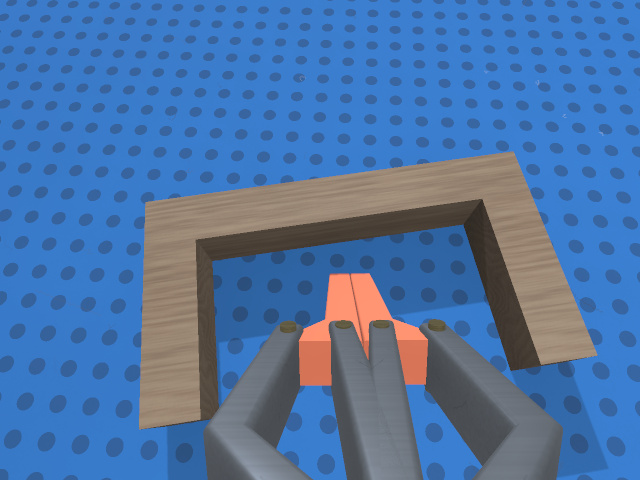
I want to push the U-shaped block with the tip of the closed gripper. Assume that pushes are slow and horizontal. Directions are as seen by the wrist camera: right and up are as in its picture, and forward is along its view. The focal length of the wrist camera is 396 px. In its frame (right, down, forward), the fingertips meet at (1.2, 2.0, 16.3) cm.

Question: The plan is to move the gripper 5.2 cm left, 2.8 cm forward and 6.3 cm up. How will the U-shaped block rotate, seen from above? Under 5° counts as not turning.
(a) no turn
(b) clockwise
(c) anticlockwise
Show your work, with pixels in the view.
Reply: The push goes from (349, 288) to (236, 150).
In the view, it goes mostly up.
The center of mass is at (343, 251). Projected to the push's height, it's at (343, 256).
The push's line passes left of the center of mass.
Pushing up, left of the center of mass, turns it clockwise.
Answer: b
